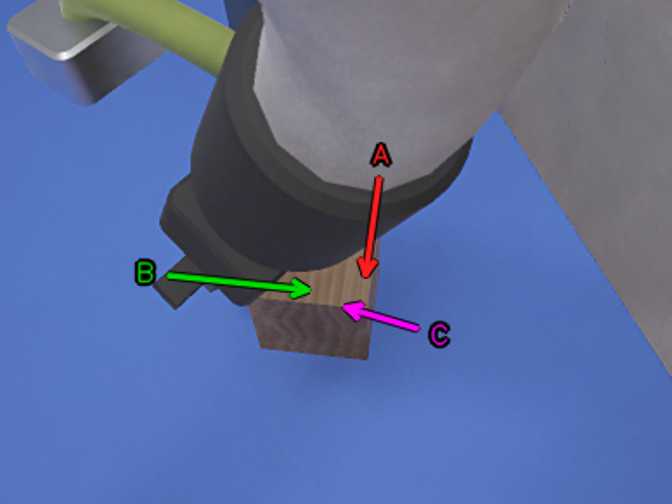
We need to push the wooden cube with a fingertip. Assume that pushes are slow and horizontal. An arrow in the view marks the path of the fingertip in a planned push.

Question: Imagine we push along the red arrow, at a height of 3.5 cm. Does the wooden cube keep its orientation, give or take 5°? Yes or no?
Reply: No
